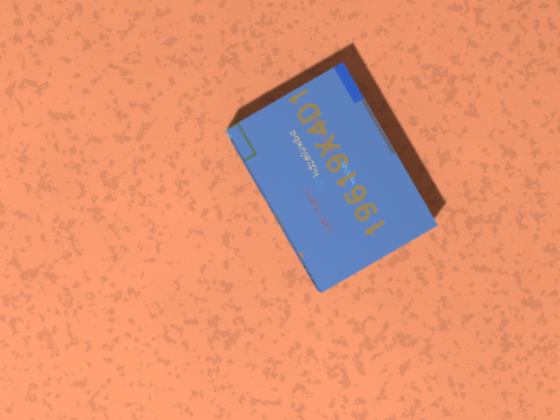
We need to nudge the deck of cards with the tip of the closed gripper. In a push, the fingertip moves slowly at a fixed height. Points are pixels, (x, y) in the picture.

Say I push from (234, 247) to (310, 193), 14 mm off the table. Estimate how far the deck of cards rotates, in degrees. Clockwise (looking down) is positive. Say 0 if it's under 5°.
0
